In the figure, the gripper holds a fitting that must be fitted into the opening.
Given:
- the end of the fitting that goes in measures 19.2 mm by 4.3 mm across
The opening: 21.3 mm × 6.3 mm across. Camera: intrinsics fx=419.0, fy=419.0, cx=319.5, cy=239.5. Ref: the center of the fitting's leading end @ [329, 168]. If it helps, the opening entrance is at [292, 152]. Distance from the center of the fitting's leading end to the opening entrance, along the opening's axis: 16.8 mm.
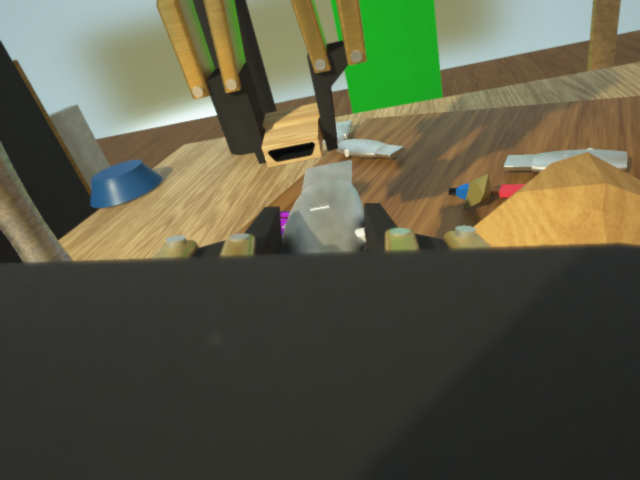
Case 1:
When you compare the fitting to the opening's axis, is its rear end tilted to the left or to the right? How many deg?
4° left
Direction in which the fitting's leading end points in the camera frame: [0.07, -0.63, 0.77]
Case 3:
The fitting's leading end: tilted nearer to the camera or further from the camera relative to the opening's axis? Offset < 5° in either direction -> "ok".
ok
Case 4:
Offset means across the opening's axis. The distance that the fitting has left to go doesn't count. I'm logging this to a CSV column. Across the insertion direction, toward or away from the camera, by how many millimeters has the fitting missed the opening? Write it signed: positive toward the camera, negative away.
2
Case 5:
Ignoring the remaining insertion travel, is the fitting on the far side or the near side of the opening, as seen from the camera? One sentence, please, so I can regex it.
It is on the near side.
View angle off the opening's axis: 27°
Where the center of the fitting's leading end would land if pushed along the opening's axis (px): [329, 149]
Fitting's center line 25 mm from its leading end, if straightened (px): [330, 202]
